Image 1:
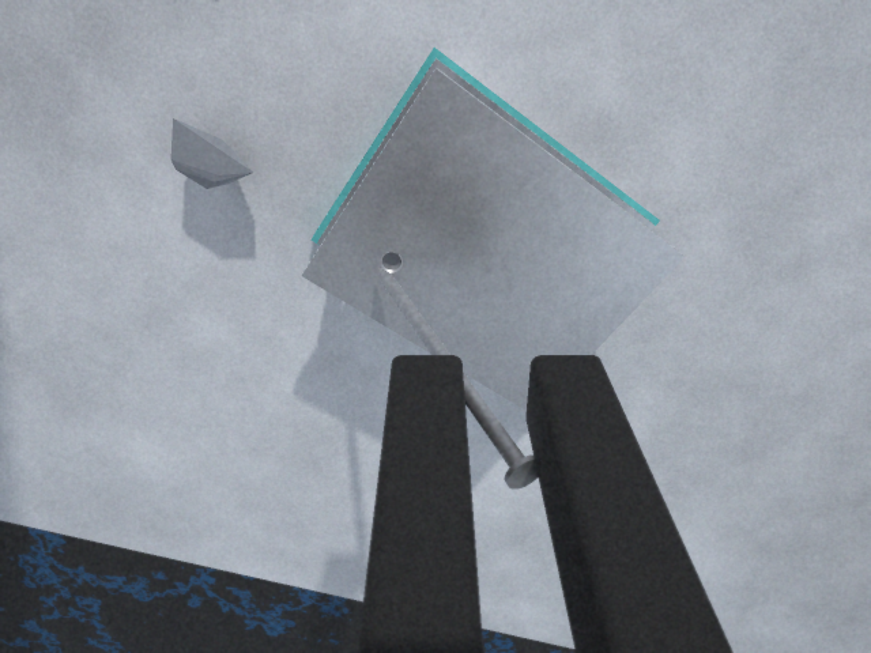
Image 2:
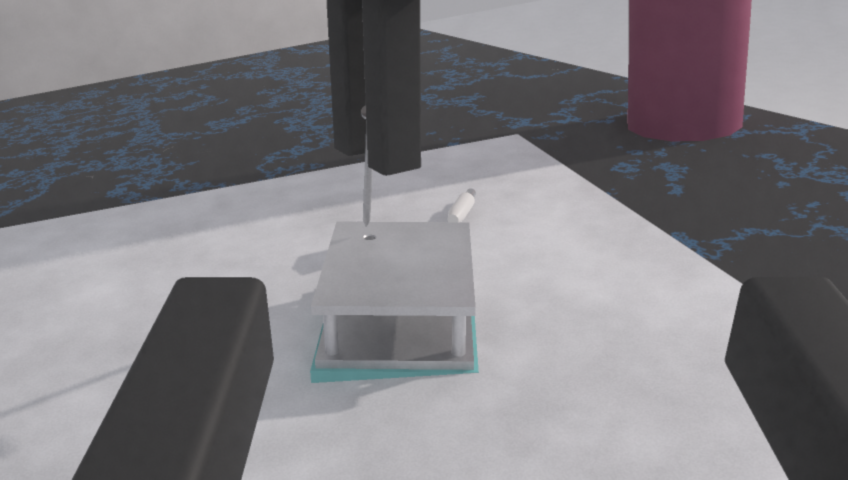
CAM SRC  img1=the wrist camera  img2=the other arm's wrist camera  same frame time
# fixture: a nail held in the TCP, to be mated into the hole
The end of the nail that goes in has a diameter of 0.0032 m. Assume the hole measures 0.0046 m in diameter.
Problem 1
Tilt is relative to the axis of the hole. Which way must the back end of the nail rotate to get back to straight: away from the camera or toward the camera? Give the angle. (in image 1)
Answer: Toward the camera, 6°
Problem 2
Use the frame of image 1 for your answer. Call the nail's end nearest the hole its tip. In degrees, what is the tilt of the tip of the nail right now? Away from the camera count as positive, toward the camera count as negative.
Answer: -6°
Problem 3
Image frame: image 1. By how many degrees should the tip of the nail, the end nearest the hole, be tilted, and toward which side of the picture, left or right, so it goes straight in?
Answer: 27° to the right
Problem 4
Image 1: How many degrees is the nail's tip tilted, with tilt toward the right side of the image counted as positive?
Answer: -27°
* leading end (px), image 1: [379, 268]
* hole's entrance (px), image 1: [391, 262]
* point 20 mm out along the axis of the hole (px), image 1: [385, 298]
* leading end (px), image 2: [366, 226]
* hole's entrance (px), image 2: [369, 237]
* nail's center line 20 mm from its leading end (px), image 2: [367, 195]
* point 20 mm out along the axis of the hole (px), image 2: [368, 192]
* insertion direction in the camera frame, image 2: [0.00, 0.91, 0.42]
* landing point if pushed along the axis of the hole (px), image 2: [366, 235]
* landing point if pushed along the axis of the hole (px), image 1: [380, 261]
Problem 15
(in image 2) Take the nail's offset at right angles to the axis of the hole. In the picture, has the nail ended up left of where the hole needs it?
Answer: Yes
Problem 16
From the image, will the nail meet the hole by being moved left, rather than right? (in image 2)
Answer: No
